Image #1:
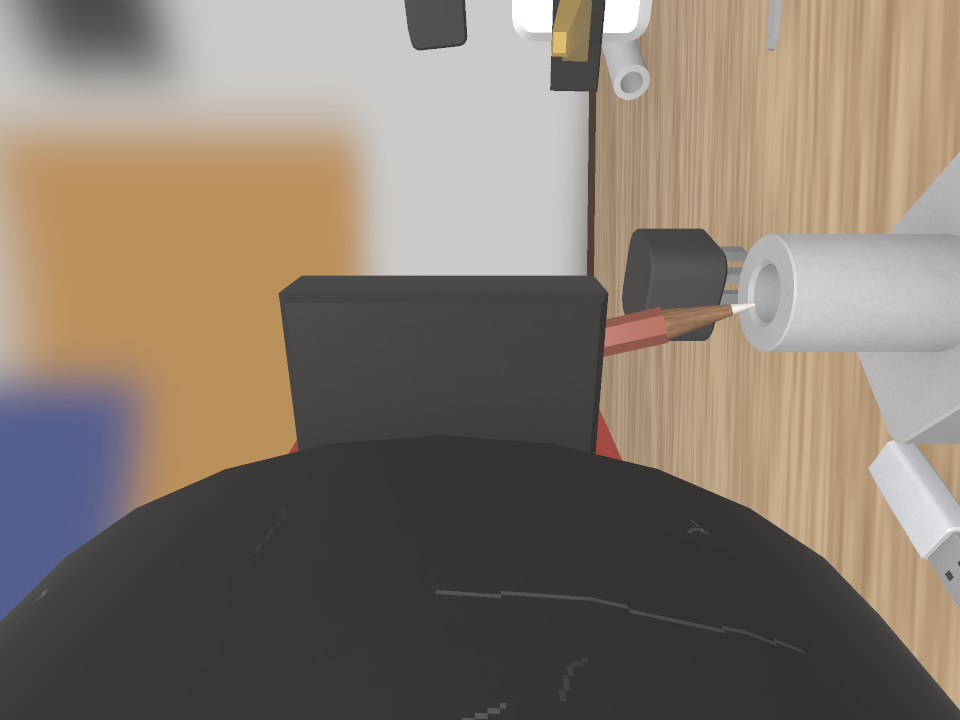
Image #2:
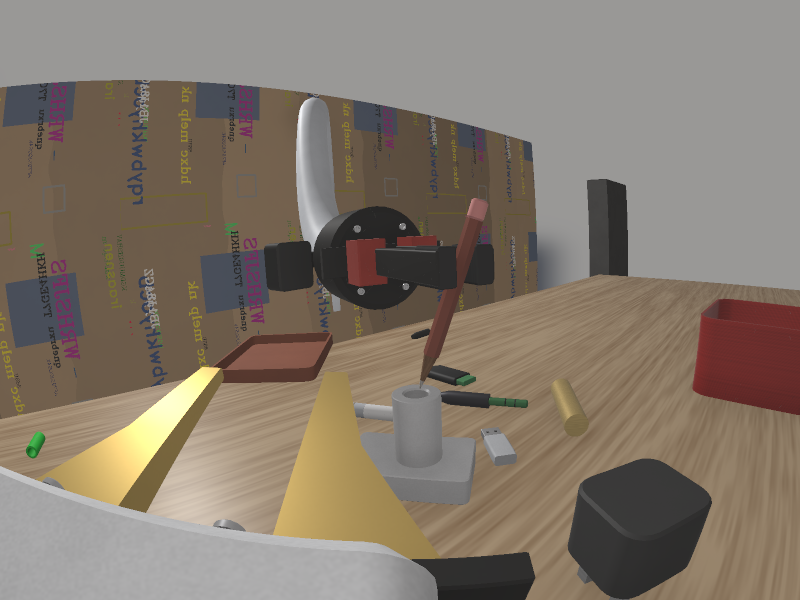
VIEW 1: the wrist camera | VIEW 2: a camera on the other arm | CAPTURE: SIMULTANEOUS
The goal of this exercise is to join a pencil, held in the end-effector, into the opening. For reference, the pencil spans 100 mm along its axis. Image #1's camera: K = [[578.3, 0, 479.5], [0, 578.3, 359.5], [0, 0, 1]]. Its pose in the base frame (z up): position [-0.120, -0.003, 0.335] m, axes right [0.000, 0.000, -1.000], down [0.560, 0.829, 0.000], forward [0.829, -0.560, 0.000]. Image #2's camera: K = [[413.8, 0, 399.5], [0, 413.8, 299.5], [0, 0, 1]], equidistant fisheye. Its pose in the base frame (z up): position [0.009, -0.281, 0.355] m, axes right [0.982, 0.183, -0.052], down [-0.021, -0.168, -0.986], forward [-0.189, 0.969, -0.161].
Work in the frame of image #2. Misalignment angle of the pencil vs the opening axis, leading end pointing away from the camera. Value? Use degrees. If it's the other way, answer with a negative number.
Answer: +1
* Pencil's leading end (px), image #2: (419, 388)
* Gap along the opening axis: 0.0018 m
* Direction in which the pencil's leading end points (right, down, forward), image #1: [0.94, -0.21, -0.26]
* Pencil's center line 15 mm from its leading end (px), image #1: (683, 320)
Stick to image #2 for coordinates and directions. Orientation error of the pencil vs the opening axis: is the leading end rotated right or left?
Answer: Left
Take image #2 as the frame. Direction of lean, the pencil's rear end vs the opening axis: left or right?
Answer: Right
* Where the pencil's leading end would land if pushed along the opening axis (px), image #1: (762, 304)
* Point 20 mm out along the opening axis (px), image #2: (414, 356)
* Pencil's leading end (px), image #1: (754, 304)
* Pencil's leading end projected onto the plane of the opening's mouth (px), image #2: (419, 391)
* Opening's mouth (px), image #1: (763, 293)
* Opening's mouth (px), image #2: (416, 392)
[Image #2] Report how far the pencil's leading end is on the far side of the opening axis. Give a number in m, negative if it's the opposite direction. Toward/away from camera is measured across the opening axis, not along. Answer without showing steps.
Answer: +0.0015
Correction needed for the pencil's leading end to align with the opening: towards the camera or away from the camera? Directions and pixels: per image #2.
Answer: Towards
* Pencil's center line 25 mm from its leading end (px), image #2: (434, 344)
